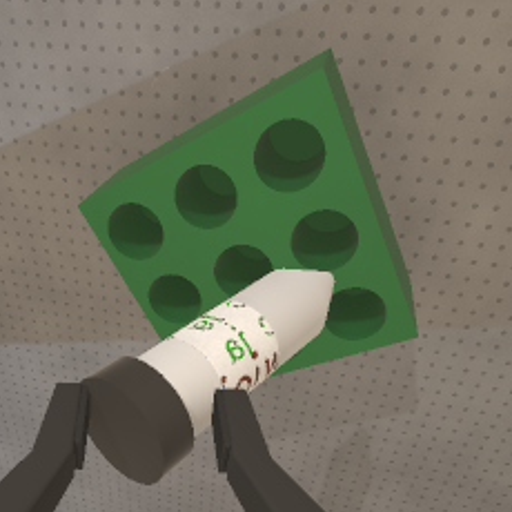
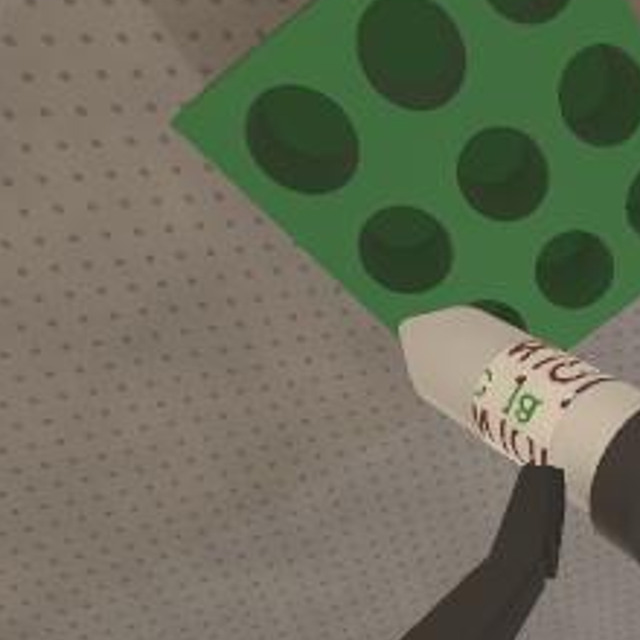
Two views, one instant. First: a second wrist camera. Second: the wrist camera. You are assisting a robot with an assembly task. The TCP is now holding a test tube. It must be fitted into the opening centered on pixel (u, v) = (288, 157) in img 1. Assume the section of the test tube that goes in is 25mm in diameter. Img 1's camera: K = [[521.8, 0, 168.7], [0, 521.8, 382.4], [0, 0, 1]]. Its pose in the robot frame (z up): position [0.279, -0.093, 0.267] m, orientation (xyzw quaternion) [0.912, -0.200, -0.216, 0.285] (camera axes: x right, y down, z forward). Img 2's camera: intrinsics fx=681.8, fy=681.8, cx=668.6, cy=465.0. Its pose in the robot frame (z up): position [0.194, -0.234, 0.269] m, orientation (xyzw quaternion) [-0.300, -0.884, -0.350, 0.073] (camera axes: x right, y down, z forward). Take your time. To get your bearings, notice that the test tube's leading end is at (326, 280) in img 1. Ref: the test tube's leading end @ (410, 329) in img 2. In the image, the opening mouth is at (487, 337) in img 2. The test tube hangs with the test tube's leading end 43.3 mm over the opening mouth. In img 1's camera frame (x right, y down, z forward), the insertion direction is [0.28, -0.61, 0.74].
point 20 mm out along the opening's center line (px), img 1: (282, 173)
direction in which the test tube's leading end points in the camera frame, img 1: [0.67, -0.48, 0.56]
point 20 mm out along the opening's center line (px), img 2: (496, 365)
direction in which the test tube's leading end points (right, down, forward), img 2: [-0.72, -0.41, 0.56]
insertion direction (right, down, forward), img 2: [-0.34, -0.58, 0.74]
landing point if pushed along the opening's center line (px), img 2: (402, 268)
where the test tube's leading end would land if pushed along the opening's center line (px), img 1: (332, 231)
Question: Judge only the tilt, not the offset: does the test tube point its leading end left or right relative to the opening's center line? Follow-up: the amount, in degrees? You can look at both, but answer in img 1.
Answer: 26° right
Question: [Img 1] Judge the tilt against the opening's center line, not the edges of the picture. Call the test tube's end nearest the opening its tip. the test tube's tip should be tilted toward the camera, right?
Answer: no
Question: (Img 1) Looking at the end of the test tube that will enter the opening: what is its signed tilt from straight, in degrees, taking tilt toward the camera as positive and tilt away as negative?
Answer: 3°
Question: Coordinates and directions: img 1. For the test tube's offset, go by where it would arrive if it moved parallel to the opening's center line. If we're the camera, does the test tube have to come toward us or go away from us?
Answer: toward us
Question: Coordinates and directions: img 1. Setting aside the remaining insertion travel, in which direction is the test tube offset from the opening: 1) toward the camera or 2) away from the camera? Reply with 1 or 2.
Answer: 2
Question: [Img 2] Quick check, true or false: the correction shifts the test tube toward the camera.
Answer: False
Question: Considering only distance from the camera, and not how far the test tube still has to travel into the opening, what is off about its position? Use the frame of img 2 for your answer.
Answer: It is too close to the camera
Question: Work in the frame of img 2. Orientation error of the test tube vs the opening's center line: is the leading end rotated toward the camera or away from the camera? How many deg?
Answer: 0°
